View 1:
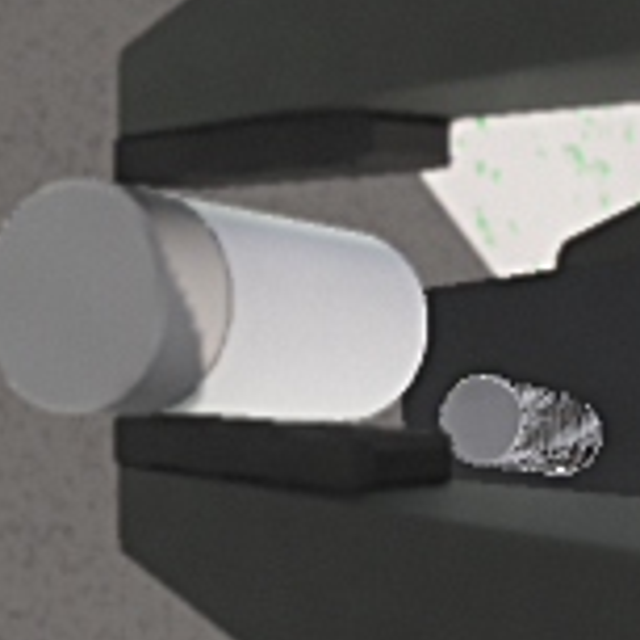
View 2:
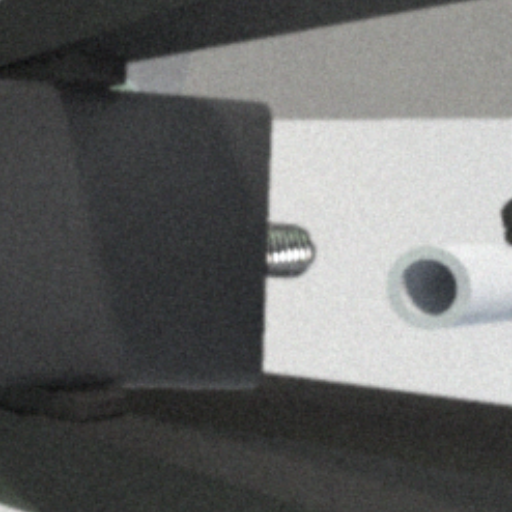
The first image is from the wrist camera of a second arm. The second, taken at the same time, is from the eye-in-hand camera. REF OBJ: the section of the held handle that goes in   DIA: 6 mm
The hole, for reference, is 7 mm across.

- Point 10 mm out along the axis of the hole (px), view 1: (423, 335)
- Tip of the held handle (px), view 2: (294, 251)
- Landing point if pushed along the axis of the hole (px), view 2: (406, 249)
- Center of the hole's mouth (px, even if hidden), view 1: (342, 326)
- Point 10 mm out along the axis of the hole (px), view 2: (381, 290)
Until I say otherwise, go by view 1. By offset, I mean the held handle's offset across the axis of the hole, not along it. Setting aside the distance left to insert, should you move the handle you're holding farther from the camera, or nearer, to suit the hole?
Nearer
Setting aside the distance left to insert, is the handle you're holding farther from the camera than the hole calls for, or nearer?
Farther
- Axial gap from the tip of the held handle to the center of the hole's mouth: 22.6 mm
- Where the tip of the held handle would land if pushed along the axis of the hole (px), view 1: (309, 415)
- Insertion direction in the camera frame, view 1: [-0.56, -0.05, -0.83]
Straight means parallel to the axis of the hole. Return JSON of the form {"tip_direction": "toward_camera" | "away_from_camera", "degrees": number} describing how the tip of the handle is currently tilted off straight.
{"tip_direction": "toward_camera", "degrees": 5}
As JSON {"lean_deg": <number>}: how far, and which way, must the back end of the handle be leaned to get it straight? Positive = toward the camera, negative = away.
{"lean_deg": 5}
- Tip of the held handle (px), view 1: (480, 419)
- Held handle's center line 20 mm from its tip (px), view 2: (153, 244)
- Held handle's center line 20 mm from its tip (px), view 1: (569, 436)
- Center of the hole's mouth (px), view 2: (427, 287)
